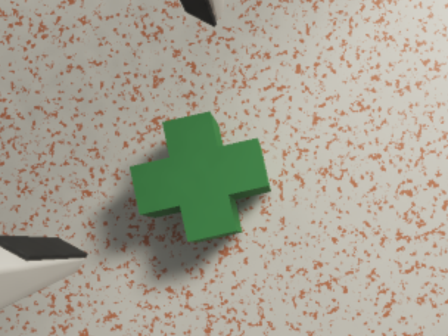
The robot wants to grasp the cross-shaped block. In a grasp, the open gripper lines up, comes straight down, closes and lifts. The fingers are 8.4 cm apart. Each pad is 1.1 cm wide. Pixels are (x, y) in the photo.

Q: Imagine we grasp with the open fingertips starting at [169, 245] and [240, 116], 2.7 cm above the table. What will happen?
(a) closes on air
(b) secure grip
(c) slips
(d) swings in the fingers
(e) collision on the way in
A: b
